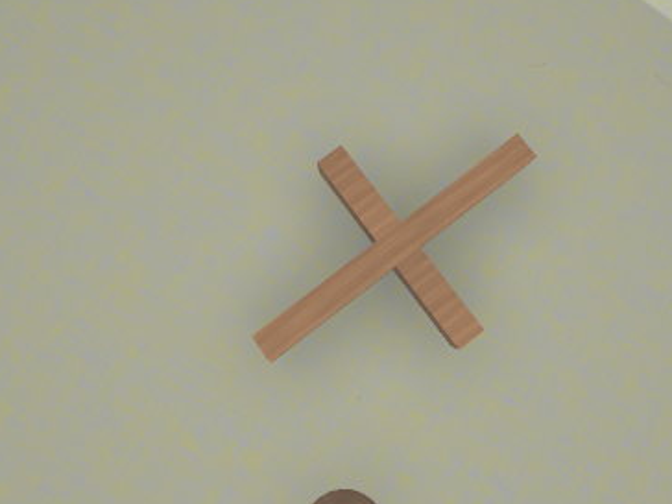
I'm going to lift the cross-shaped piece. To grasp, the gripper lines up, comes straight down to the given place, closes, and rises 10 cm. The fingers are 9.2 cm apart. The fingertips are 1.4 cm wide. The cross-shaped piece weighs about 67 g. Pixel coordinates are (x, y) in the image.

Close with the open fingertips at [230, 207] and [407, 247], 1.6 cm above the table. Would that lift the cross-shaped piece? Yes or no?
No
